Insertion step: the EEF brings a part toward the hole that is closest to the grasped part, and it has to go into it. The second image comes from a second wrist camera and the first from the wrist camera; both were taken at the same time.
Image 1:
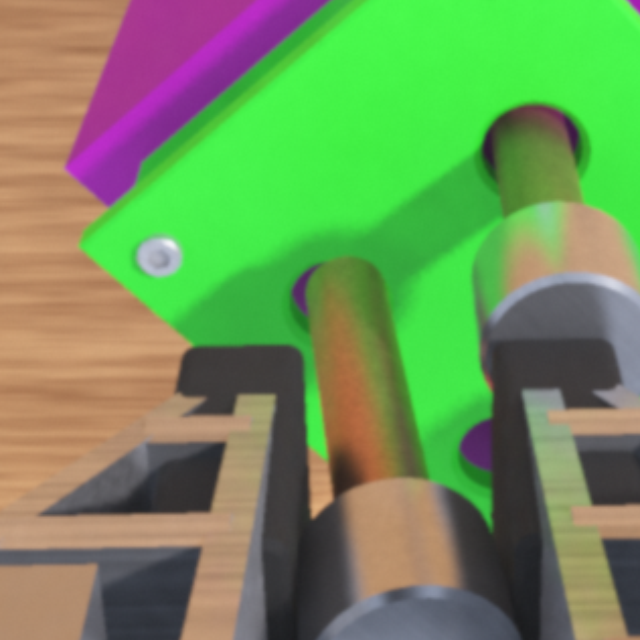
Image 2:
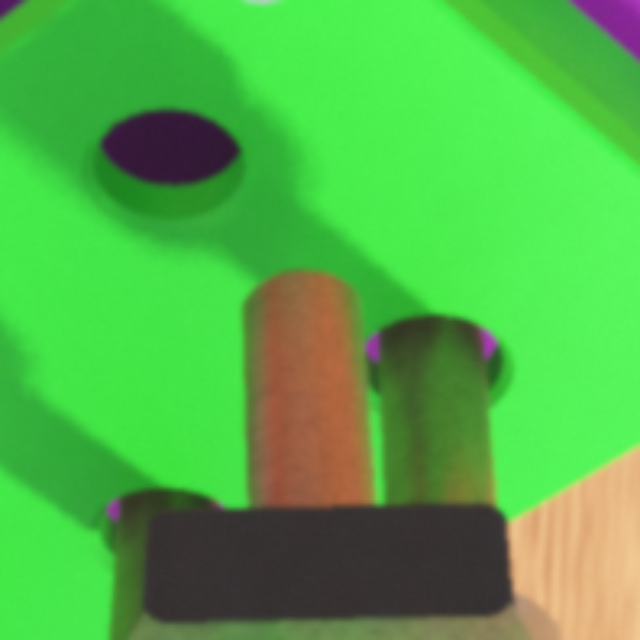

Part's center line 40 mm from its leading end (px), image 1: (403, 612)
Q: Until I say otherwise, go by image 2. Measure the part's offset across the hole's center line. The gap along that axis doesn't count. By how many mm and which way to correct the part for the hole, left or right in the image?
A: 8 mm left
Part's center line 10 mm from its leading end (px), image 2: (308, 450)
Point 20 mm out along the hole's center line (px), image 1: (331, 443)
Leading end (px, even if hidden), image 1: (345, 286)
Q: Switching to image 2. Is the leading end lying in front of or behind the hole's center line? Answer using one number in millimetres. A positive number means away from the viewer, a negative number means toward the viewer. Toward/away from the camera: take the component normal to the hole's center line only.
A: 1
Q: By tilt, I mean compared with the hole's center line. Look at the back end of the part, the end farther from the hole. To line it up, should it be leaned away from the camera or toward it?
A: Toward it
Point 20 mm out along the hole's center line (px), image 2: (151, 444)
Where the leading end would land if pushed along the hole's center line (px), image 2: (300, 182)
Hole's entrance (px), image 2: (168, 172)
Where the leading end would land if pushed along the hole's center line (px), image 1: (347, 233)
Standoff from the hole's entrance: 9 mm
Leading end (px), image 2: (300, 295)
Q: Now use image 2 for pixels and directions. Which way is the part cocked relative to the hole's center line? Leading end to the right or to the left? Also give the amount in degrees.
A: Left, 3 deg
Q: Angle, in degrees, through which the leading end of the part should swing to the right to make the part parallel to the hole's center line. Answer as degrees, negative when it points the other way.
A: 3
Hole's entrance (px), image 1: (337, 306)
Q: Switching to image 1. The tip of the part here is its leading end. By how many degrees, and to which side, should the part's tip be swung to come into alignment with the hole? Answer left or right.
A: 6 degrees, right
